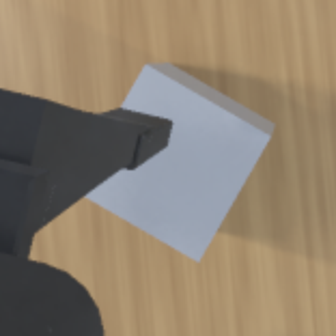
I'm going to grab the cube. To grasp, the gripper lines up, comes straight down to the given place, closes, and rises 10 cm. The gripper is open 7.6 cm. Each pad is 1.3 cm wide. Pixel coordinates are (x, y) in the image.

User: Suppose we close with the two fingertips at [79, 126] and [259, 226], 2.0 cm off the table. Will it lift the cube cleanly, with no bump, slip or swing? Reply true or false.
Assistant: true
